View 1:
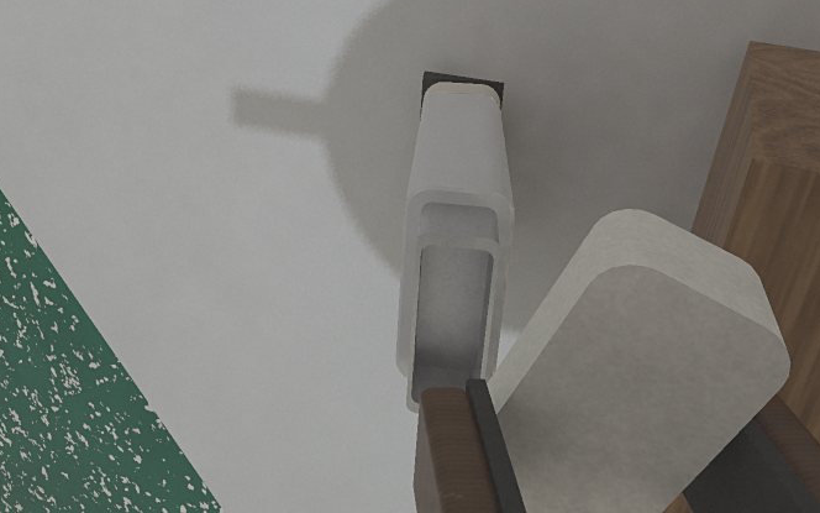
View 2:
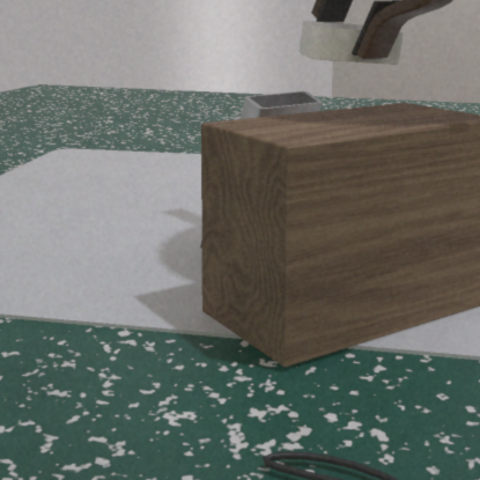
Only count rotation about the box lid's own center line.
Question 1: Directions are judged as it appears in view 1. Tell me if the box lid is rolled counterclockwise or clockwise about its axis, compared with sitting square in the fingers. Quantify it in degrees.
Clockwise, 22°
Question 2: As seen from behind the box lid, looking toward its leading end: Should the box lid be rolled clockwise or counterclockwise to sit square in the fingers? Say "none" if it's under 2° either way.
Counterclockwise
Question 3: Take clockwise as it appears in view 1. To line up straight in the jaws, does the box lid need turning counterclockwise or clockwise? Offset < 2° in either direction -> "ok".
Counterclockwise
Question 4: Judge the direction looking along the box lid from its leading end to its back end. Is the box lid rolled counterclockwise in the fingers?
Yes
